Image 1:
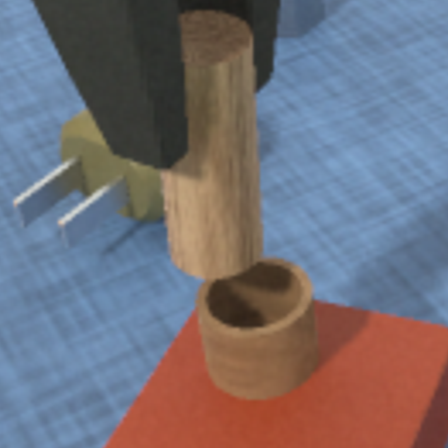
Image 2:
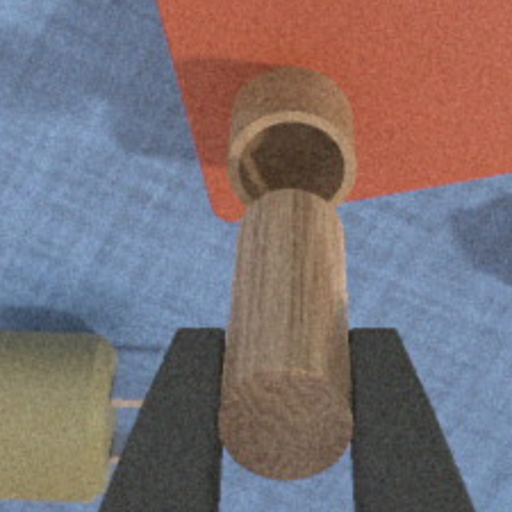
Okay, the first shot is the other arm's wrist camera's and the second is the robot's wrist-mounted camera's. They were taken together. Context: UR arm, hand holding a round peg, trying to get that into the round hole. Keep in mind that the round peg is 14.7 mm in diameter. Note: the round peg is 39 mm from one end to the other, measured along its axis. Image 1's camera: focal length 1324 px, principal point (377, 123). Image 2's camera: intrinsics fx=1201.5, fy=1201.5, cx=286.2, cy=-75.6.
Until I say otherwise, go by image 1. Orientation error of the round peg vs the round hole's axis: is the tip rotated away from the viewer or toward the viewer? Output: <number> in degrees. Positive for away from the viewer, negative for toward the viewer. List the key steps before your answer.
If it were straight, the round peg would be seen about 51° from end-on
It's seen about 49° from end-on
Its back end leans 51 - 49 = 2° toward the viewer, so its tip points away from the viewer
Answer: +2

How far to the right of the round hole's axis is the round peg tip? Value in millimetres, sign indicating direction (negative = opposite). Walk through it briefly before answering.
Tip at (216, 246), round hole at (254, 294)
Gap along the axis ≈ 7.2 mm
Pushed straight in, it lands at (222, 281)
Its miss has a component of 29.3 px to the left
Scale that way ≈ 6.32 px/mm
Offset = 29.3 / 6.32 = 4.6 mm
Answer: -4.6

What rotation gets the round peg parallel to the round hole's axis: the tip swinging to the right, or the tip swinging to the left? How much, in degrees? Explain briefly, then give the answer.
Tip at (216, 246)
30 mm back along its center line: (203, 88)
If it were straight, that would be at (190, 86)
The difference has a component of 12.7 px to the right
At about 6.98 px/mm, that's 12.7 / 6.98 = 1.8 mm
Its back end leans asin(1.8 / 30) = 3° that way, so its tip points to the left
Answer: right, 3°

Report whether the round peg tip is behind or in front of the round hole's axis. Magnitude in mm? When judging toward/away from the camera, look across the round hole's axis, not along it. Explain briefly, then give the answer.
Image 1: tip at (216, 246), round hole at (254, 294)
Image 2: tip at (290, 236), round hole at (291, 168)
Let g be the gap along the axis, d the offset away from image 1's camera, and s the offset to the right in image 1
s ≈ -4.6 mm
In image 1 it looks 8.3 mm out along the axis: 0.75 g + 0.66 d + 0.01 s = 8.3
In image 2 it looks -0.2 mm across the axis (right is positive): -0.75 d - 0.66 s = -0.2
Solving: g = 7.3 mm, d = 4.3 mm
Answer: behind, 4.3 mm
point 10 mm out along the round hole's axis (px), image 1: (247, 245)
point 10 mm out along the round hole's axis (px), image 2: (291, 208)
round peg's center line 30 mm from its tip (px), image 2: (286, 374)
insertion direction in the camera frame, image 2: [0.00, -0.35, 0.94]
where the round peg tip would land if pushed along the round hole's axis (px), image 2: (290, 207)
